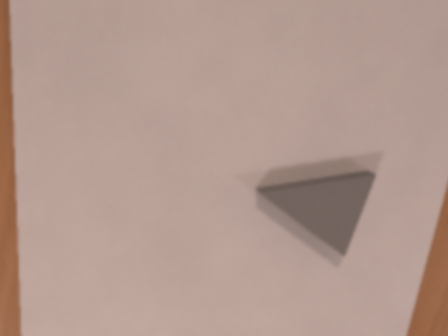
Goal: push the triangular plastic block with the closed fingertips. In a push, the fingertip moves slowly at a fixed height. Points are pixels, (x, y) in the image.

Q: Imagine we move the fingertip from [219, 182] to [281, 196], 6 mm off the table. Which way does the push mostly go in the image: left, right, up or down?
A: right

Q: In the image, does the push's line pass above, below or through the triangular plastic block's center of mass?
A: Through it

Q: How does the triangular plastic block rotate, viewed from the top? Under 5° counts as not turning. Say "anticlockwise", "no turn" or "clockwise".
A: no turn
